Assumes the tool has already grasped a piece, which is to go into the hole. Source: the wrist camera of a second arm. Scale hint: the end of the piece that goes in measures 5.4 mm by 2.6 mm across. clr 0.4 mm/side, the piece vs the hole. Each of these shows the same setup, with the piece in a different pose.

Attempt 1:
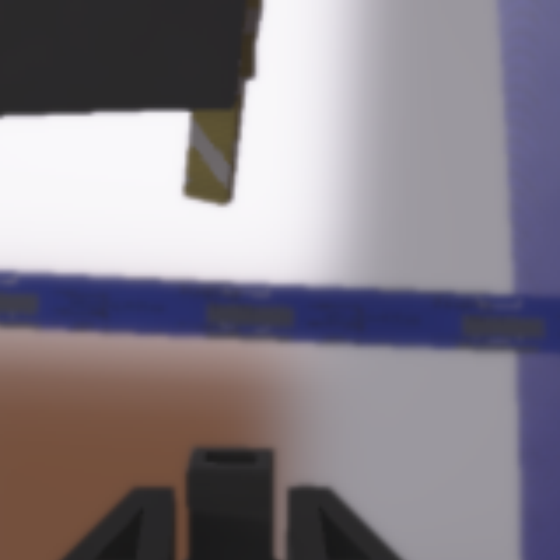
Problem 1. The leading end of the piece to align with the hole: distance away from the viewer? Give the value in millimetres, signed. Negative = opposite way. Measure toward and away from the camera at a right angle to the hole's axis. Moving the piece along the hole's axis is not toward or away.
+0.9
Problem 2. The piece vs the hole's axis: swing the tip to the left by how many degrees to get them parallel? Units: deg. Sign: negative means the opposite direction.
-6.4
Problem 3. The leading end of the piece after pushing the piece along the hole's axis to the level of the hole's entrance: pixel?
(210, 460)

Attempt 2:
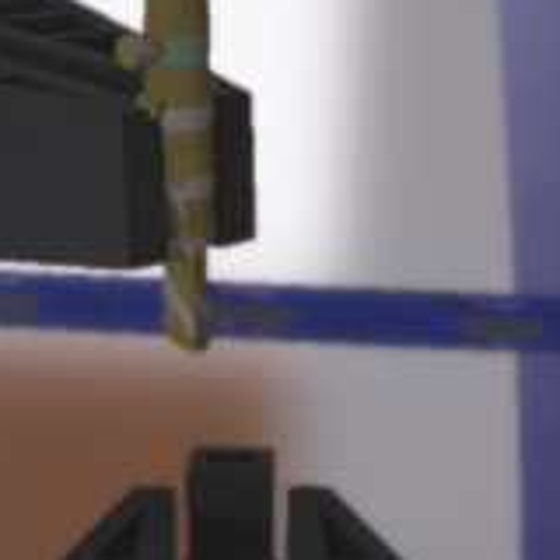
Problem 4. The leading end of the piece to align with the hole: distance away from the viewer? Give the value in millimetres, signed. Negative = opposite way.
-0.3
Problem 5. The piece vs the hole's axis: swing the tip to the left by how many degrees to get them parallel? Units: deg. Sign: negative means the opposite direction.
+0.8
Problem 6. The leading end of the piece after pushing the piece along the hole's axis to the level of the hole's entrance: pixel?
(189, 456)

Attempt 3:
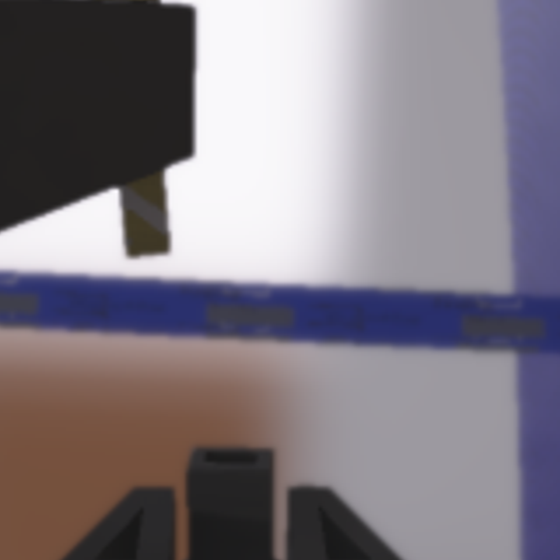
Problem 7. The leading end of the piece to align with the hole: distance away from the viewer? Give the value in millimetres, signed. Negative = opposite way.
-6.2
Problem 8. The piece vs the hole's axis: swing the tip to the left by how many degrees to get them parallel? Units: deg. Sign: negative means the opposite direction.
+3.3
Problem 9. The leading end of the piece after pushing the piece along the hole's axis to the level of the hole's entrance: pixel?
(152, 437)

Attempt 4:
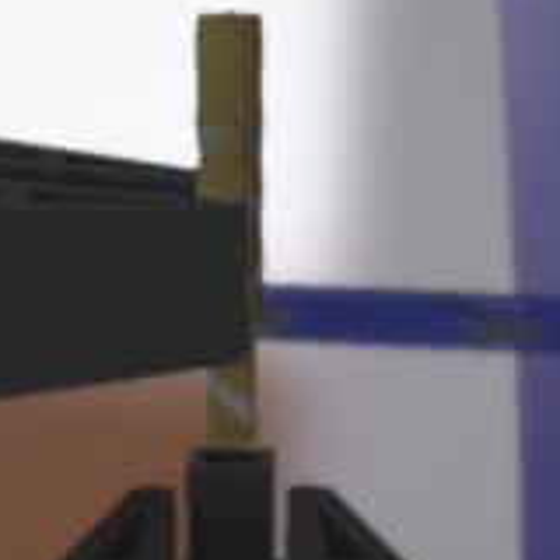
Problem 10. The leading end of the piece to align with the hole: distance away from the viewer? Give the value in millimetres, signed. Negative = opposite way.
0.0
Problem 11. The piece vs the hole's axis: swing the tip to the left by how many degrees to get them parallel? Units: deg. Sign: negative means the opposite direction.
0.0
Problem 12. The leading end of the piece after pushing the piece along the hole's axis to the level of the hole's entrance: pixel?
(231, 457)

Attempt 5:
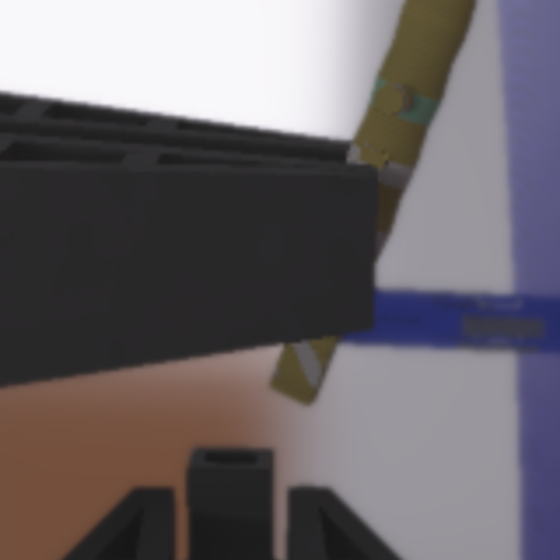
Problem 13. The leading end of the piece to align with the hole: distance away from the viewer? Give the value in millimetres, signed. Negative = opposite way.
+1.5
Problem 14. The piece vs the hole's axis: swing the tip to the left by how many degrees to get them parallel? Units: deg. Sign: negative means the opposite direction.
-19.4
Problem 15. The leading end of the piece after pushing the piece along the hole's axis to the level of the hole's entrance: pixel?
(290, 463)

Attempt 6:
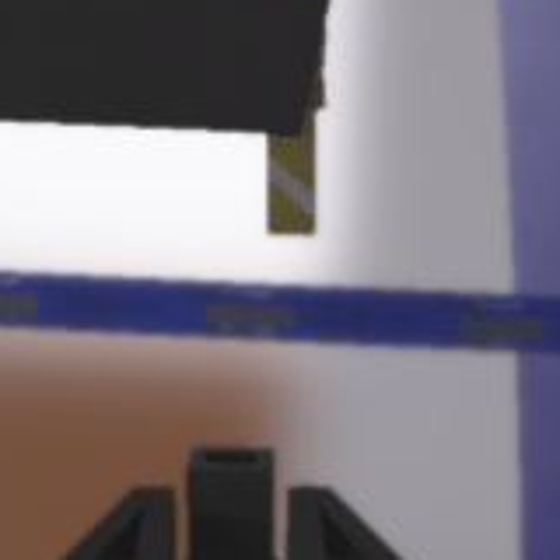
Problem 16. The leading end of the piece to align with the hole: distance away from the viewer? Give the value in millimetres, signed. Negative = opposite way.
+0.3
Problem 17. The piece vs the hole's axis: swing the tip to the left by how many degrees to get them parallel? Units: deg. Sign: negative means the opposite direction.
+0.2
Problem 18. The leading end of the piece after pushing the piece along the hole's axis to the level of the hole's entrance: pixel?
(288, 458)

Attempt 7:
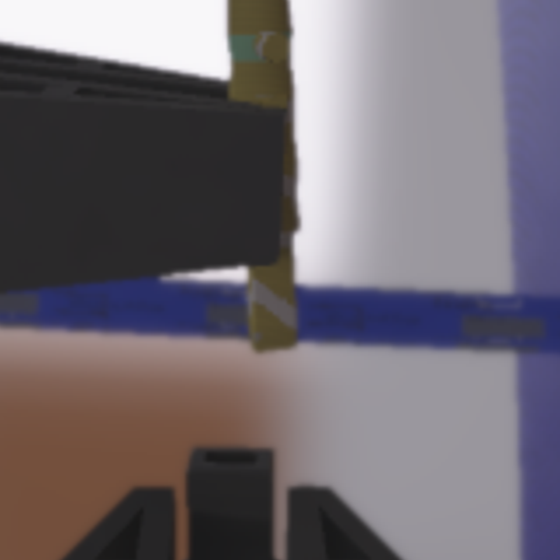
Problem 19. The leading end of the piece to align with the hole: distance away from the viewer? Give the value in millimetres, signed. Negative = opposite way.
-6.4
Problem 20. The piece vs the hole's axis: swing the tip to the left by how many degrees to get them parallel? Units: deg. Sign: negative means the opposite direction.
+2.6
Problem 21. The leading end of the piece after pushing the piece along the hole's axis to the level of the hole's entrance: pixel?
(273, 435)

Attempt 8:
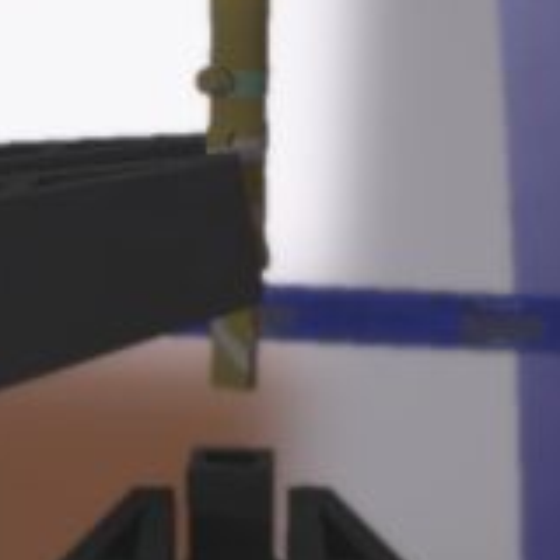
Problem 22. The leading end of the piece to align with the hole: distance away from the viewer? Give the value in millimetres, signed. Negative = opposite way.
-6.1
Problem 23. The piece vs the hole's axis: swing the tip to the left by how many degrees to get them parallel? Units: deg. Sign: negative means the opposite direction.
-1.2
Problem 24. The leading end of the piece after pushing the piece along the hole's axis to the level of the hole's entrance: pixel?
(234, 436)
